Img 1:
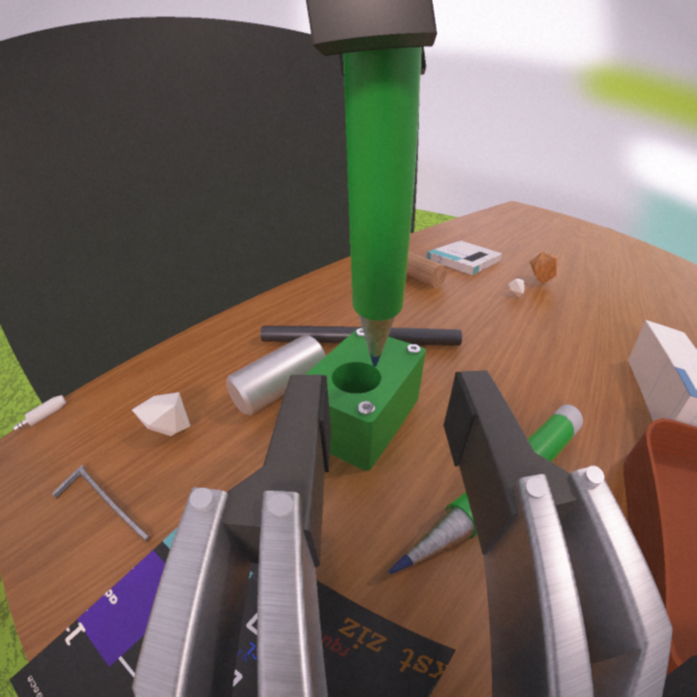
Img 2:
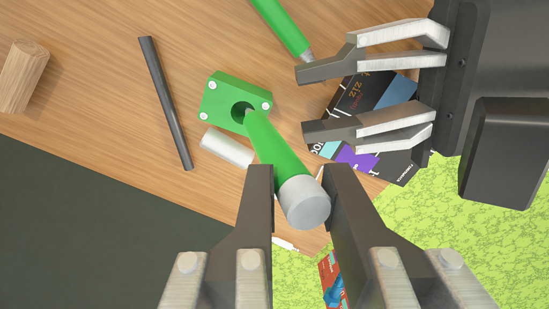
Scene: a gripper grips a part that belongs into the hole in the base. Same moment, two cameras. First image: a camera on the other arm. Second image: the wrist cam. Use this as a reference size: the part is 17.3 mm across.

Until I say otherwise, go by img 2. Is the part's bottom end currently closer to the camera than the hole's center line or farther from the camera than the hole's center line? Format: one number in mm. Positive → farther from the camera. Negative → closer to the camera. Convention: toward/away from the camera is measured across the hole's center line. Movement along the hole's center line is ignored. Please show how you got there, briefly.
Img 2: leading end at (246, 108), hole at (243, 113)
Img 1: leading end at (374, 365), hole at (356, 376)
Let g be the gap along the axis, d the offset away from img 2's camera, and s the offset to the right in img 2
s ≈ 1.7 mm
In img 2 it looks -4.9 mm out along the axis: 0.35 g + 0.94 d - 0.01 s = -4.9
In img 1 it looks 5.0 mm out along the axis: 0.77 g + 0.29 d - 0.57 s = 5.0
Solving: g = 11.3 mm, d = -9.4 mm
Answer: -9.4
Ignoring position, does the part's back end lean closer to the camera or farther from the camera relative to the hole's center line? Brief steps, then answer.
Leading end at (246, 108)
50 mm back along its center line: (260, 130)
If it were straight, that would be at (239, 133)
The difference has a component of 7.5 px closer to the camera
At about 1.41 px/mm, that's 7.5 / 1.41 = 5.3 mm
Its back end leans asin(5.3 / 50) = 6° that way, so its leading end points farther from the camera
Answer: closer
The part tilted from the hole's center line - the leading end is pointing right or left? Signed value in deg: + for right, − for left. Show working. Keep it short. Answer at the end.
Leading end at (246, 108)
50 mm back along its center line: (260, 130)
If it were straight, that would be at (239, 133)
The difference has a component of 18.9 px right
At about 1.55 px/mm, that's 18.9 / 1.55 = 12.2 mm
Its back end leans asin(12.2 / 50) = 14° that way, so its leading end points left
Answer: -14
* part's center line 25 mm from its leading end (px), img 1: (376, 322)
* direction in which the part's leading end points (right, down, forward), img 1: [0.03, 0.64, 0.77]
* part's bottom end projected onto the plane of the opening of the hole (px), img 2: (247, 104)
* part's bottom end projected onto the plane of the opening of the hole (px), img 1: (373, 385)
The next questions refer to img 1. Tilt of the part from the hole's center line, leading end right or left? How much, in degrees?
0°
